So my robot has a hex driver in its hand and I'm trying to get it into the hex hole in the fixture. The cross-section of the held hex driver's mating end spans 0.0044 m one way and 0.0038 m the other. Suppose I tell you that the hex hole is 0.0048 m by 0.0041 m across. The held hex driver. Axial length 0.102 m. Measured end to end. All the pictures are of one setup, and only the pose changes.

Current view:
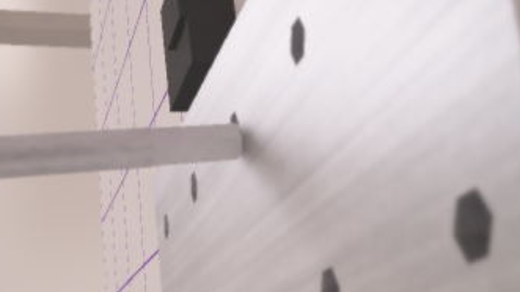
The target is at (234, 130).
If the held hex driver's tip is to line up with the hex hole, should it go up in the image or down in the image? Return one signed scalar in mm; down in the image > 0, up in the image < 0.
-1.3
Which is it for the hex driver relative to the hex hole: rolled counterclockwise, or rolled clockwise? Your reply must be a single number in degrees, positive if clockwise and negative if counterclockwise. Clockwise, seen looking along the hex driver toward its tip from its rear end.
7
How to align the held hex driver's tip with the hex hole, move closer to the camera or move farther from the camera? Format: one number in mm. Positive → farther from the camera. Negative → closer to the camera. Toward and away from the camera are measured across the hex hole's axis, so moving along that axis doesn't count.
2.9
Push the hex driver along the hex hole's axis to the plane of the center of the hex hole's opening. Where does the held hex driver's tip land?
(241, 141)

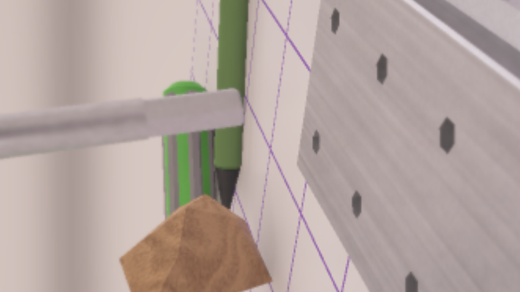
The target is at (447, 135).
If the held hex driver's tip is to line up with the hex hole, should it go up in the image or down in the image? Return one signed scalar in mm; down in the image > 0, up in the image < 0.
2.7
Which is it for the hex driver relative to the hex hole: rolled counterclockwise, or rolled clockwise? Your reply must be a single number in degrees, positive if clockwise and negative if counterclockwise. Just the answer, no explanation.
-18
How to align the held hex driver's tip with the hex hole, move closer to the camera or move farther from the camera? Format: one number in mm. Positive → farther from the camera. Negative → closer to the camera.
4.0
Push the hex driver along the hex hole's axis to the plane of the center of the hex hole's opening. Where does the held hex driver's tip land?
(463, 113)

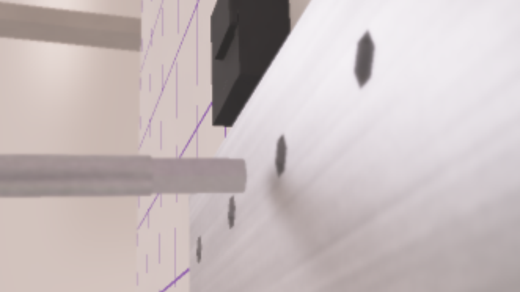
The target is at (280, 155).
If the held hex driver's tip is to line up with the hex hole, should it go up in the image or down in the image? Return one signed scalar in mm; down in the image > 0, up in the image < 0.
-2.4
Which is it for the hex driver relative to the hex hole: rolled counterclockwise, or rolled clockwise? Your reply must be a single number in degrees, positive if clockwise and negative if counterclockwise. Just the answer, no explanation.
17
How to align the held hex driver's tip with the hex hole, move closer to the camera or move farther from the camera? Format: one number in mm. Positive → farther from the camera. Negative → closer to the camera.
-7.3
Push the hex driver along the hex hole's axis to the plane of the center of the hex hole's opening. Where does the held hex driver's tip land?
(262, 176)

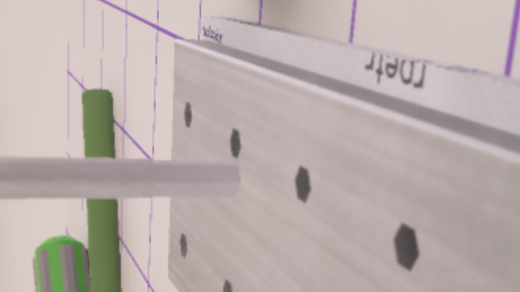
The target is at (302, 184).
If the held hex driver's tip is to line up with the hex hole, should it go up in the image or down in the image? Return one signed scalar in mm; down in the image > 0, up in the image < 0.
0.9
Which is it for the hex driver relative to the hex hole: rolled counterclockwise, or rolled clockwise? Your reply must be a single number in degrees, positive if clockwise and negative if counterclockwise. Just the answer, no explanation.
-2
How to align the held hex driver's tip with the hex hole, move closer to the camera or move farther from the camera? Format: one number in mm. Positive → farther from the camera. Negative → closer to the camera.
-3.1
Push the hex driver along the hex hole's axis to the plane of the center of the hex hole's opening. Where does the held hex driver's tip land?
(291, 176)

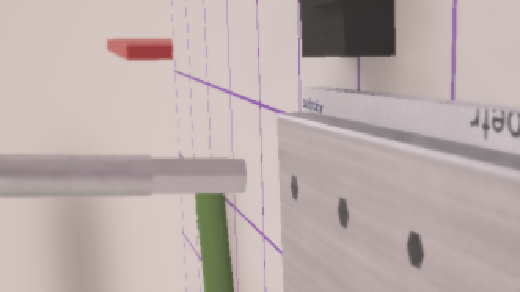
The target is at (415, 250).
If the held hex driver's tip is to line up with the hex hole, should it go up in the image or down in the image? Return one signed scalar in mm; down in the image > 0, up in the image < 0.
10.2
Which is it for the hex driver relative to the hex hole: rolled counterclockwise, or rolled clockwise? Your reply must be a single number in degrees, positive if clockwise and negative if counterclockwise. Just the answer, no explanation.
-8
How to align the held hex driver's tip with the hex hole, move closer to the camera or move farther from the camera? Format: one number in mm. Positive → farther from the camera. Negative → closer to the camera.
-3.8
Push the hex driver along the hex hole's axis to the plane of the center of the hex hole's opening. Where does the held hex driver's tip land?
(393, 164)

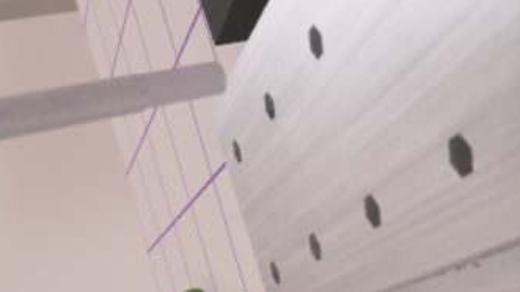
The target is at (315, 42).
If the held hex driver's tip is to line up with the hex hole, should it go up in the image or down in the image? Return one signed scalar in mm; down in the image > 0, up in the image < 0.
-2.2
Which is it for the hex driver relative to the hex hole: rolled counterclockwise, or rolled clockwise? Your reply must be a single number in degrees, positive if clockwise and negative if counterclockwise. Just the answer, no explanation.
14
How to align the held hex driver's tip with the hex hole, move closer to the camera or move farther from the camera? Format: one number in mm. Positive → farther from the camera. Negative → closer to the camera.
2.7
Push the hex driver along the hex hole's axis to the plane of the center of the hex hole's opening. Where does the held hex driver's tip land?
(327, 57)

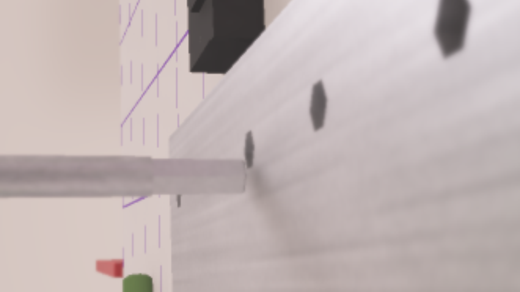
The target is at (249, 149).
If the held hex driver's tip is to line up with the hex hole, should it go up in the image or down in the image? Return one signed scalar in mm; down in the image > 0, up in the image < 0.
-3.0
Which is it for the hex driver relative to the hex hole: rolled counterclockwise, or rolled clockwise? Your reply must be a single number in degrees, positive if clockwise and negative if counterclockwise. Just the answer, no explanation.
7
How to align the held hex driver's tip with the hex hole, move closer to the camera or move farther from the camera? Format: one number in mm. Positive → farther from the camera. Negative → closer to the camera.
0.5
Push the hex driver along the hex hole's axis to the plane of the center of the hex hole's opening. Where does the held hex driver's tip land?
(250, 176)

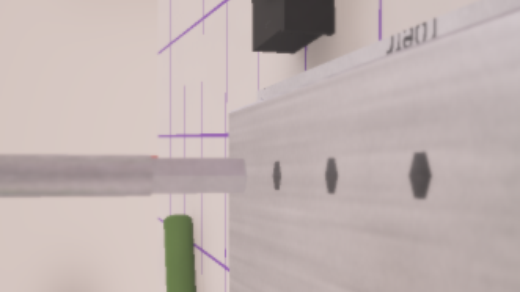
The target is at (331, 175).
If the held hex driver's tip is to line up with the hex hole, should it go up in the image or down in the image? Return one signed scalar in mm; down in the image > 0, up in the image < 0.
0.0
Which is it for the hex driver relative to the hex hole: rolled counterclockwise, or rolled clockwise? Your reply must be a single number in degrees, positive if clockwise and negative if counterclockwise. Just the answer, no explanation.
0
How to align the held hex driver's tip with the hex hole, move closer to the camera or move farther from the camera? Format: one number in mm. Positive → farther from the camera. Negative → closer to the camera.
0.0
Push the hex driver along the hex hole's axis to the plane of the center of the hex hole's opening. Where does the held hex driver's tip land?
(331, 175)
